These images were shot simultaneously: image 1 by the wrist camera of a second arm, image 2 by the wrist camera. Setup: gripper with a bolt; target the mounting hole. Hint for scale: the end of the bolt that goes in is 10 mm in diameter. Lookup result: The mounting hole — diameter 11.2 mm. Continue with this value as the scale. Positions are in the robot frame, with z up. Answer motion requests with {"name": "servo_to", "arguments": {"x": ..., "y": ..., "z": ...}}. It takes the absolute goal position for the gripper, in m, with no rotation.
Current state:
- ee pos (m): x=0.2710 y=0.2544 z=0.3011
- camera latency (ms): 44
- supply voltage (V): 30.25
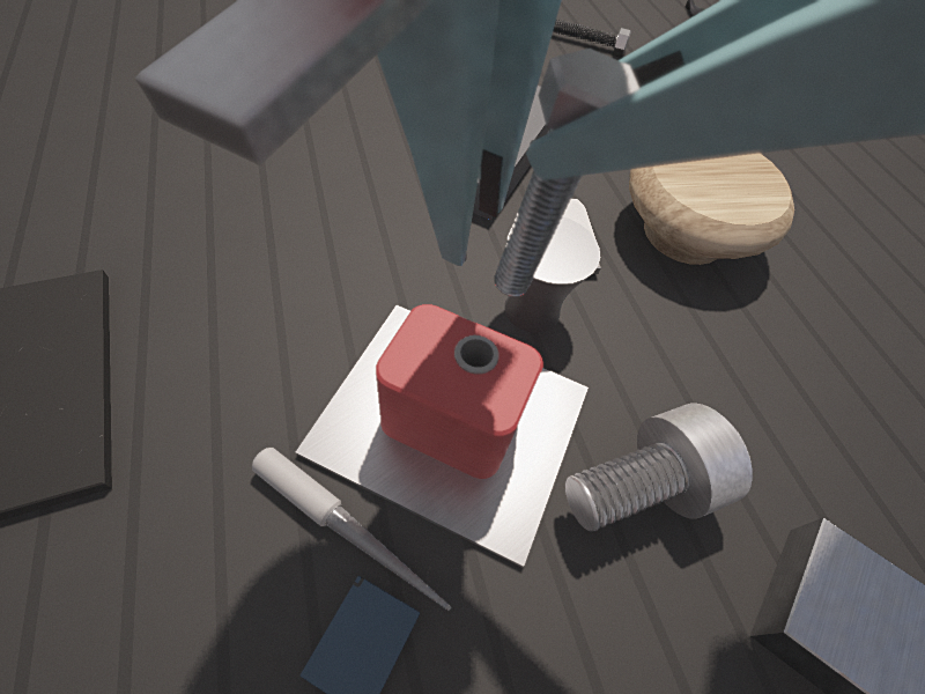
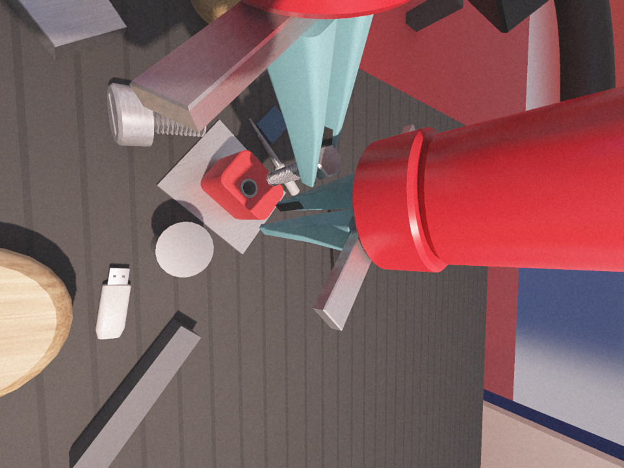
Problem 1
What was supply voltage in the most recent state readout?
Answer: 30.25 V

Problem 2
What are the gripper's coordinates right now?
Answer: x=0.2710 y=0.2544 z=0.3011

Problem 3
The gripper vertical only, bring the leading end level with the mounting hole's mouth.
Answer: {"name": "servo_to", "arguments": {"x": 0.2710, "y": 0.2544, "z": 0.2622}}
